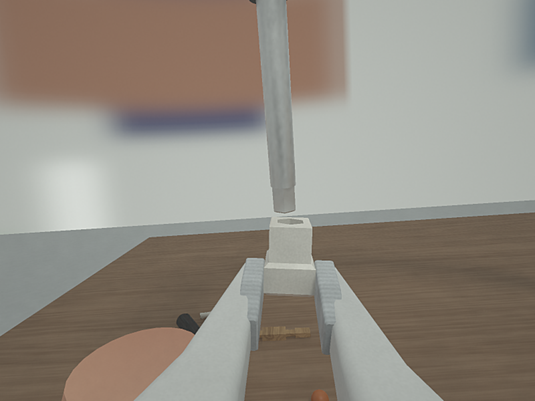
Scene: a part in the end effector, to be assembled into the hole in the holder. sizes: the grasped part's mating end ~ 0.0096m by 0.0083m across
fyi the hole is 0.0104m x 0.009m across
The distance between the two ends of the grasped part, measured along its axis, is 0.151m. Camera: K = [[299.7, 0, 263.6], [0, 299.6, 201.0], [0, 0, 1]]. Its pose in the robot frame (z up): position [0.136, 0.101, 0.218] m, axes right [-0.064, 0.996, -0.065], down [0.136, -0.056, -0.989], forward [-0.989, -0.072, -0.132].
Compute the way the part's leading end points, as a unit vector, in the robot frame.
[-0.18, 0.01, -0.98]

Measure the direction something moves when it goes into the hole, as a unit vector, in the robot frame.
[-0.01, -0.08, -1.00]

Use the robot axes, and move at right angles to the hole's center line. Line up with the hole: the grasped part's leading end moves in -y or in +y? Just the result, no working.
+y

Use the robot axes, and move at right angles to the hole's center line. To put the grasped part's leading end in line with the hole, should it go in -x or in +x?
+x

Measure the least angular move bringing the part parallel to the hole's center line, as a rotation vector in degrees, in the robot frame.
[-5, -10, 1]

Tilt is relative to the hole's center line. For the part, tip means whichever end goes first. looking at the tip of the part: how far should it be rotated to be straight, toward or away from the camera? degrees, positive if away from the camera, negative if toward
-10°

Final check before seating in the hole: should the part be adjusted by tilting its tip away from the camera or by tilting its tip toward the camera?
It should be adjusted by tilting its tip 10° toward the camera.

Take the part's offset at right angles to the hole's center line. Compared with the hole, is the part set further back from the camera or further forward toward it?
Further back

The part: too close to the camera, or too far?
Too far

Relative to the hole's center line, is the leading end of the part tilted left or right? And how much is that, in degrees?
Right, 5°
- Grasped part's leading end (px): (284,209)
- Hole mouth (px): (290,221)
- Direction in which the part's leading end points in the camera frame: [0.08, 0.95, 0.30]
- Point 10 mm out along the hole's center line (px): (291,193)
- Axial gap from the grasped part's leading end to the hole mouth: 1.9 mm
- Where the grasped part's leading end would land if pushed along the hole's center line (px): (284,214)
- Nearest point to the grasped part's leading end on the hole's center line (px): (290,216)
